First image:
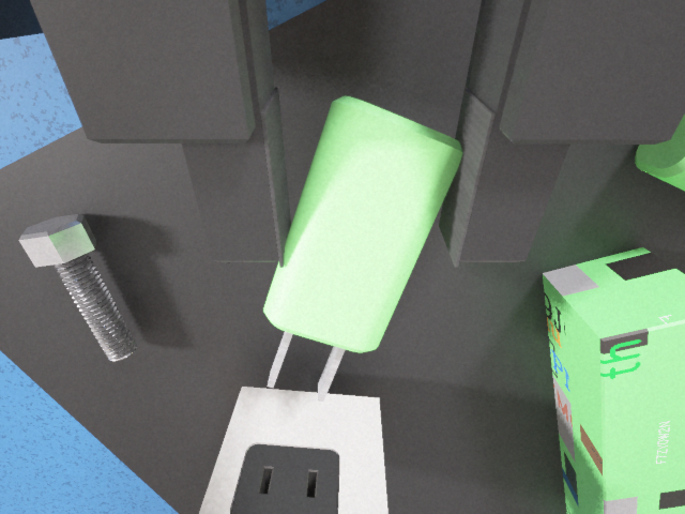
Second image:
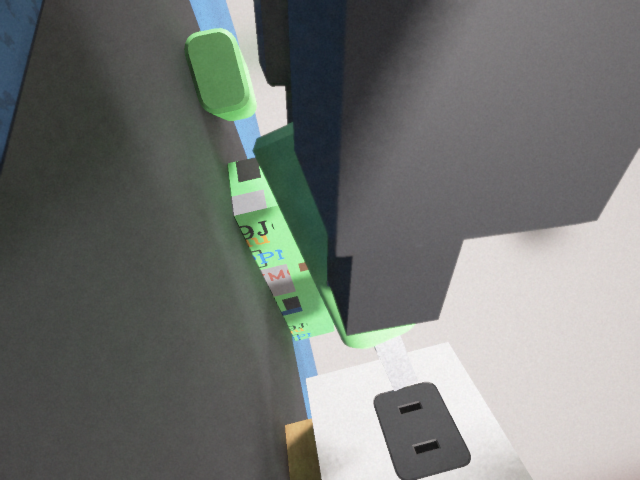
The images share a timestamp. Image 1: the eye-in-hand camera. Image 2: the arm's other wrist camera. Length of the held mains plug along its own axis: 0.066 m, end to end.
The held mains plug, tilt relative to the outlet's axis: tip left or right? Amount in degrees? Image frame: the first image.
left, 16°
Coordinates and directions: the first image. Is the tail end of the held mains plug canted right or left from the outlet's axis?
right
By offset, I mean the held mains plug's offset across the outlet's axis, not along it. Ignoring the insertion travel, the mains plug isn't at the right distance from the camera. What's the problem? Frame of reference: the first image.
It's too far from the camera.
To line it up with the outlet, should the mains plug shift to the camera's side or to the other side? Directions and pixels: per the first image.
the camera's side
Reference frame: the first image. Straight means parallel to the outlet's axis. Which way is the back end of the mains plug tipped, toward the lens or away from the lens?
Away from the lens
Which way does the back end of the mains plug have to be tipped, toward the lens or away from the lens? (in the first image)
Toward the lens
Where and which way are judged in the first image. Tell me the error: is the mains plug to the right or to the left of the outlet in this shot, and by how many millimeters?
To the right, 0.8 millimeters
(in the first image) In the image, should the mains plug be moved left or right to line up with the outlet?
Left
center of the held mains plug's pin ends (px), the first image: (296, 387)
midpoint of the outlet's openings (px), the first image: (289, 481)
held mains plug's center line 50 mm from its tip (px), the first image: (369, 197)
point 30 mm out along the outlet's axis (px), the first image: (291, 406)
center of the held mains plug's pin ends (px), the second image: (397, 368)
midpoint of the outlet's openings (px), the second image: (417, 426)
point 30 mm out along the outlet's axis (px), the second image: (416, 366)
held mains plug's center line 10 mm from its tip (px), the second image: (384, 339)
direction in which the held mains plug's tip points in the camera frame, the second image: [0.38, 0.86, 0.33]
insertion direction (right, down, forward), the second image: [0.17, 0.81, 0.56]
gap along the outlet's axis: 31.0 mm
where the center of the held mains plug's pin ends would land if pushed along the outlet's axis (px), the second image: (401, 429)
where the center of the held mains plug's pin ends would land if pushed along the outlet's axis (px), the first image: (292, 463)
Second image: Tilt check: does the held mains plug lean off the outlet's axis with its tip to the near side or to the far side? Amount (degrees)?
near side, 11°
